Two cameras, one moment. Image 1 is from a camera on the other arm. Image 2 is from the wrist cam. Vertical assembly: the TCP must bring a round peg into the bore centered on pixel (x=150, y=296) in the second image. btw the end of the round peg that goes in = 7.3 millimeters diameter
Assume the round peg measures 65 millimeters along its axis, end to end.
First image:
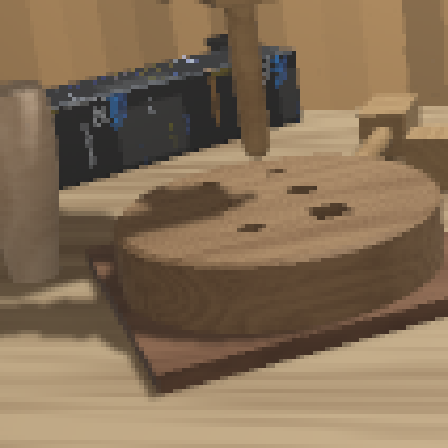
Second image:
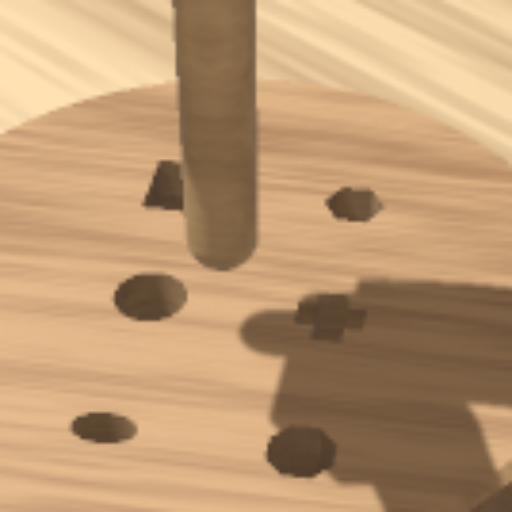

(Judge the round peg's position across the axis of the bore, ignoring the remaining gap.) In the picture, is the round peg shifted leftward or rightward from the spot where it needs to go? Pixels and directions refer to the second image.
It's shifted rightward.
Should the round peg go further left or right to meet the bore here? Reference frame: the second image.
left
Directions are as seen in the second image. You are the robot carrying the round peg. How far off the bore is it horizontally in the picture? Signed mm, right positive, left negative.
+8 mm
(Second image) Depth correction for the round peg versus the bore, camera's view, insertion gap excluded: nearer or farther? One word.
farther
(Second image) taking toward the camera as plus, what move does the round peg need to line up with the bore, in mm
-6 mm
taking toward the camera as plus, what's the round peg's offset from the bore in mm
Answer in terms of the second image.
+6 mm
